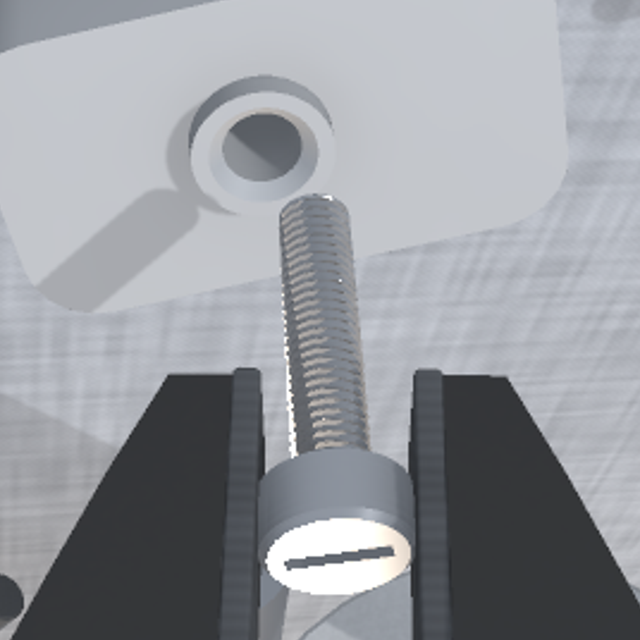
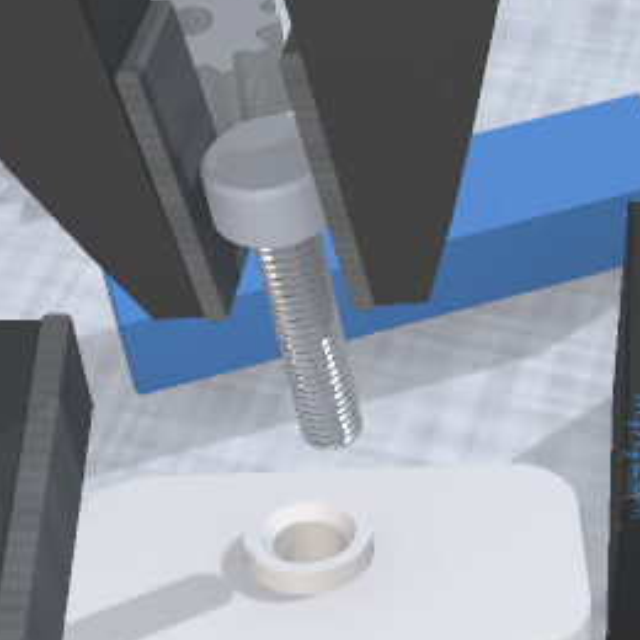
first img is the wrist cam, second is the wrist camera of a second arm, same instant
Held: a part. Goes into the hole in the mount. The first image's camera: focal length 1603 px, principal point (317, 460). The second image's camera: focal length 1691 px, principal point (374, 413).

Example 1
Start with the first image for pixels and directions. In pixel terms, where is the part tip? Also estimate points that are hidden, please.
(313, 217)
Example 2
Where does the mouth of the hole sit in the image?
(263, 156)
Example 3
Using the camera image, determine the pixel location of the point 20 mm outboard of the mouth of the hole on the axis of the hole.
(287, 297)
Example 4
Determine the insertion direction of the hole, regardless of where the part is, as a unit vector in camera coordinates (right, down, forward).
[-0.12, -0.69, 0.71]
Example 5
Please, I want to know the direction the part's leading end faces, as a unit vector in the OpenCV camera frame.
[-0.06, -0.82, 0.57]
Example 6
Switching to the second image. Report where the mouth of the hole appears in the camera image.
(307, 532)
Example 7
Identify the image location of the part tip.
(333, 429)
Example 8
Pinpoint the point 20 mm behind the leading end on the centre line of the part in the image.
(294, 269)
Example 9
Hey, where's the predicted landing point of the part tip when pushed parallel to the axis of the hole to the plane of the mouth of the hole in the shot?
(341, 525)
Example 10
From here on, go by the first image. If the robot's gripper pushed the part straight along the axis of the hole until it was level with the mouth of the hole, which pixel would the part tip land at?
(298, 140)
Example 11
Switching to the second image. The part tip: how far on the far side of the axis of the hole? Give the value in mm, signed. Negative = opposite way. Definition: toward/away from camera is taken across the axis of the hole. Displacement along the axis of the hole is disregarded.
0.5
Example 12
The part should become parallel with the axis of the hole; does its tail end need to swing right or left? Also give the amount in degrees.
6 deg right
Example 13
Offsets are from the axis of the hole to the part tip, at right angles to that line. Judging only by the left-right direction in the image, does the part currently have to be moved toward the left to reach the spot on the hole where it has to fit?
Yes
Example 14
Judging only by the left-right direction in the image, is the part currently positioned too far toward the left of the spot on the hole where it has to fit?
No
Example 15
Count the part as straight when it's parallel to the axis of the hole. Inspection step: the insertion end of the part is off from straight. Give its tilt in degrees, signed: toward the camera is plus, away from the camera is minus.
-10°
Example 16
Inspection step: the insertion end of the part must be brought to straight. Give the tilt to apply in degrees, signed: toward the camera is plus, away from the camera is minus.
10°
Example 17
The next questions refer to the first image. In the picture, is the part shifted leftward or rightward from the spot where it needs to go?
It's shifted rightward.
